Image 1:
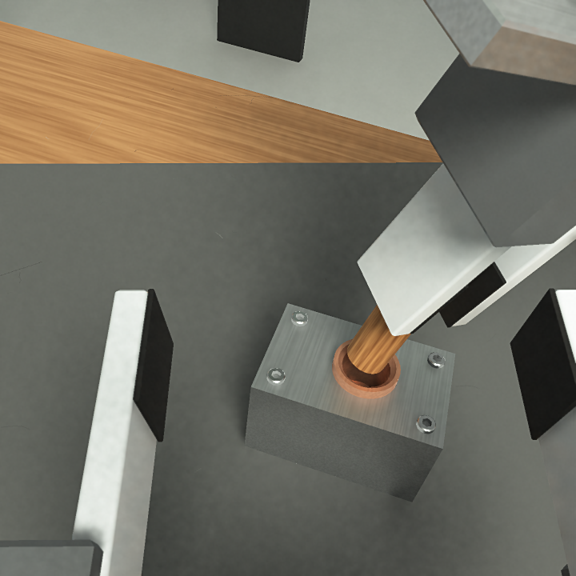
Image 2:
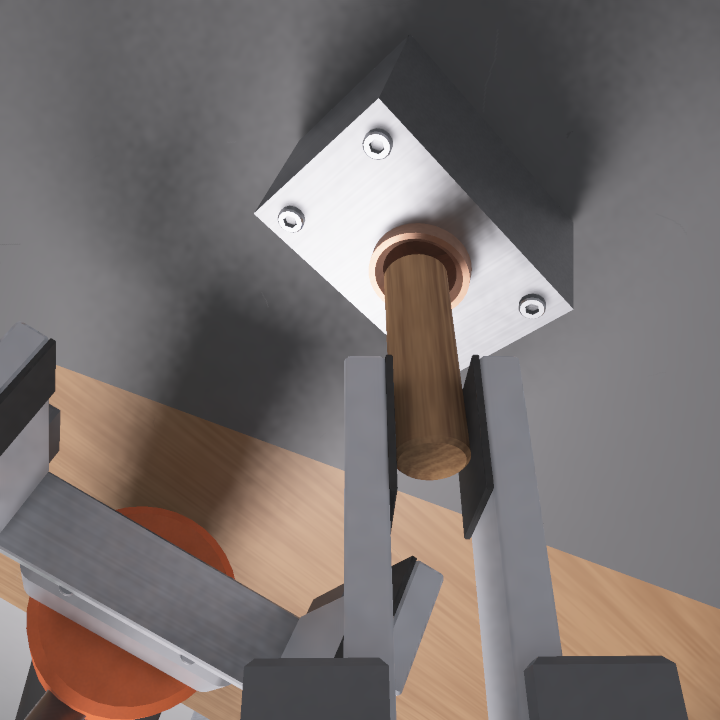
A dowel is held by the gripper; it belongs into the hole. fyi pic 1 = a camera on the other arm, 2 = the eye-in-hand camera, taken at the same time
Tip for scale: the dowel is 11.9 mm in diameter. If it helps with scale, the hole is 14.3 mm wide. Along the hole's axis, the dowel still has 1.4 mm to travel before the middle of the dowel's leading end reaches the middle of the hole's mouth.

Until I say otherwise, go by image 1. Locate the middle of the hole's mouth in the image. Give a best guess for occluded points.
(367, 363)
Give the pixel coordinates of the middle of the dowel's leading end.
(364, 358)
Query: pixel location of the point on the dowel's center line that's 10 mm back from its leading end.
(380, 336)
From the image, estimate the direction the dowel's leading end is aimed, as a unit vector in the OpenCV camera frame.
[-0.36, 0.66, 0.66]
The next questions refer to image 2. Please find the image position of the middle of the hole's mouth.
(418, 276)
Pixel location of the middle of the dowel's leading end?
(415, 275)
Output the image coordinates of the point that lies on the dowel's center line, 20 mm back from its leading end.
(422, 355)
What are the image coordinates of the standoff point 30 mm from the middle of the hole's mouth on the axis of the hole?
(389, 385)
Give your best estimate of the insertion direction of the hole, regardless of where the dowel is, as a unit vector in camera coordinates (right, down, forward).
[0.21, -0.66, 0.72]
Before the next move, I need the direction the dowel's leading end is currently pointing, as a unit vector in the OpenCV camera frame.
[-0.01, -0.76, 0.65]
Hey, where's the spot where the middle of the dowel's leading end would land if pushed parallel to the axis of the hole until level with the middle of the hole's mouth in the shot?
(416, 271)
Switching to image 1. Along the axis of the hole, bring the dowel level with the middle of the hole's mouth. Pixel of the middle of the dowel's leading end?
(363, 361)
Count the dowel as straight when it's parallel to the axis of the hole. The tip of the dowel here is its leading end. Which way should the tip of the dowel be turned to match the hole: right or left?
Right
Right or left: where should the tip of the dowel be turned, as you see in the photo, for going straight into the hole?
right
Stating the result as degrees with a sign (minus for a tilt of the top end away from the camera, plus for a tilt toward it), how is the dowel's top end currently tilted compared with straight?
-5°
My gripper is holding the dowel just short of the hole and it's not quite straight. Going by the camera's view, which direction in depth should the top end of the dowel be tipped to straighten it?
Toward the camera
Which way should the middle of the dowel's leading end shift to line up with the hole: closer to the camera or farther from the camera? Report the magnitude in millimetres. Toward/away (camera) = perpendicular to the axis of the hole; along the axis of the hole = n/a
0.5 mm closer
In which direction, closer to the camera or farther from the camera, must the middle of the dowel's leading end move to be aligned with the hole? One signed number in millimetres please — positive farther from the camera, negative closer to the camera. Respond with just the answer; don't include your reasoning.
-0.5
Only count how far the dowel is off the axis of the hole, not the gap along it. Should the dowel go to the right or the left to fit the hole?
It should go to the right.
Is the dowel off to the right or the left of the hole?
It's off to the left.
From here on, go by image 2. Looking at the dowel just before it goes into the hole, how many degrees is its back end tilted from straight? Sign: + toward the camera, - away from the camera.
-4°
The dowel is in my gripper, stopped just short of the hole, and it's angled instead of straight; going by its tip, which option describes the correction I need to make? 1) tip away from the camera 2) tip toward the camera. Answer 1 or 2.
1
